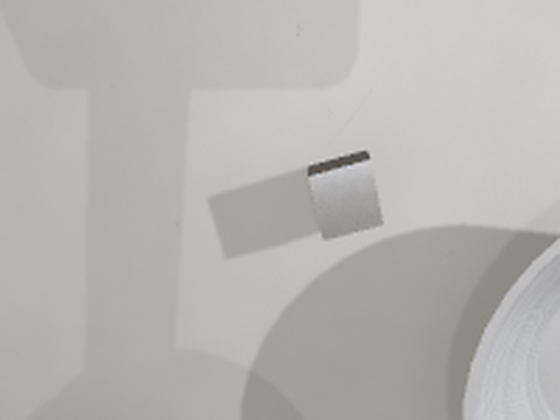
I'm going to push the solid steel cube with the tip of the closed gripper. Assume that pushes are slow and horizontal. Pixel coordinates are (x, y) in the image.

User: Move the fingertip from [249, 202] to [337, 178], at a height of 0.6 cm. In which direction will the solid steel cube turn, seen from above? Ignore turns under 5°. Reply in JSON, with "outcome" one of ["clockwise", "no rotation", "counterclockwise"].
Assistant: {"outcome": "clockwise"}
